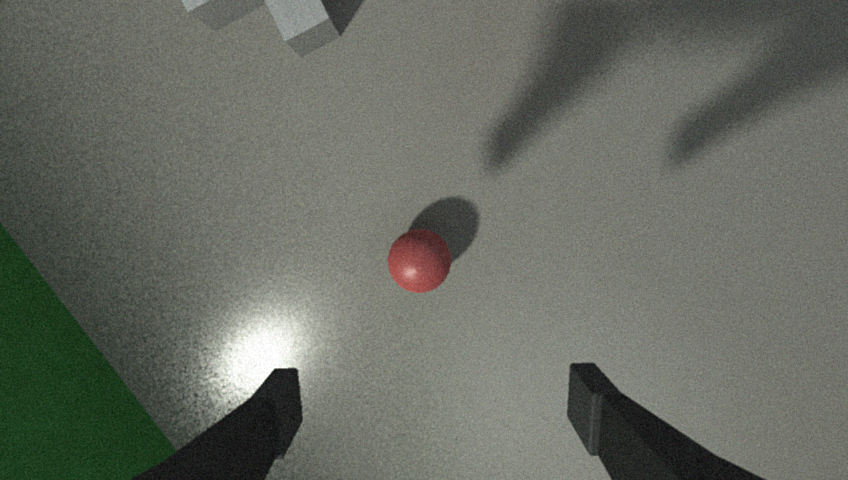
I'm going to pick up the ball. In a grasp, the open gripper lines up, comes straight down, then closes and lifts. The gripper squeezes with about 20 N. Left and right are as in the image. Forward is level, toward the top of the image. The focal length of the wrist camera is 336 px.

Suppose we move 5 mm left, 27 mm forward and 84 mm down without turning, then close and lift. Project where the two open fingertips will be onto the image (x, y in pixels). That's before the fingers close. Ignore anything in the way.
(348, 247) and (496, 244)

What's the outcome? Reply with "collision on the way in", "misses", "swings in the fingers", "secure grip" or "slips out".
secure grip

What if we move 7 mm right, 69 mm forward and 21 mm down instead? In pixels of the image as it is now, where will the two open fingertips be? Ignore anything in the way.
(334, 160) and (580, 153)

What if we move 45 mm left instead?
(151, 393) and (414, 389)
